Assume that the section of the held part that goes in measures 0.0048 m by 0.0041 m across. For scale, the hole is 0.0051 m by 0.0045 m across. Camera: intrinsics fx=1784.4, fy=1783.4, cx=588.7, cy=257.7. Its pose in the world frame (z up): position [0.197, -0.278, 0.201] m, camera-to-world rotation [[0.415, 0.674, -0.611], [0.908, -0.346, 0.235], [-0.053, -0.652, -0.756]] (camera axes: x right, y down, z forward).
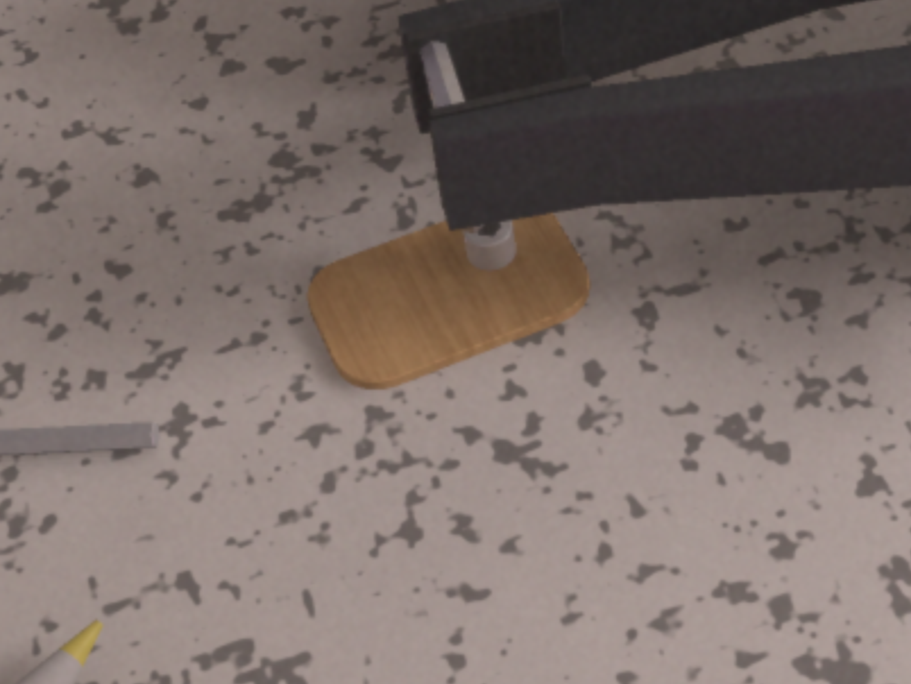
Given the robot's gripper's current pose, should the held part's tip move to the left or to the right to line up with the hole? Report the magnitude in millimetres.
Right, 3 mm
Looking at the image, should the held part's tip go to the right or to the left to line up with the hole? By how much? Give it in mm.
Right, 3 mm
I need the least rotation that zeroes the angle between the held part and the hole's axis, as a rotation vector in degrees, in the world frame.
[-2, 0, 0]
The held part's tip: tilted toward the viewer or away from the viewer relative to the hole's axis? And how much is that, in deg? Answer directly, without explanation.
Away, 1°
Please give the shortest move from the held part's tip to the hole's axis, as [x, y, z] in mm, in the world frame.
[-0.4, 3.0, 0.0]
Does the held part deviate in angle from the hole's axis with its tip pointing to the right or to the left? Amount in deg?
Right, 2°
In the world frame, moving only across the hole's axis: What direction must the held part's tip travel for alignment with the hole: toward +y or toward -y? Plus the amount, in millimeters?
+y, 3 mm
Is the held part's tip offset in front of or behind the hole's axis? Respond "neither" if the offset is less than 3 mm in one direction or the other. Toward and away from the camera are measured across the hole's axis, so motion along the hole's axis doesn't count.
neither
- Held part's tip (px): [471, 224]
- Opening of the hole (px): [487, 226]
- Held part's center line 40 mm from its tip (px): [436, 58]
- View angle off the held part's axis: 42°
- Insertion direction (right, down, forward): [0.05, 0.65, 0.76]
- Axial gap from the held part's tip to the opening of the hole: 2 mm
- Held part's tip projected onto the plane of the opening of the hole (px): [472, 233]
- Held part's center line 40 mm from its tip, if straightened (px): [445, 54]
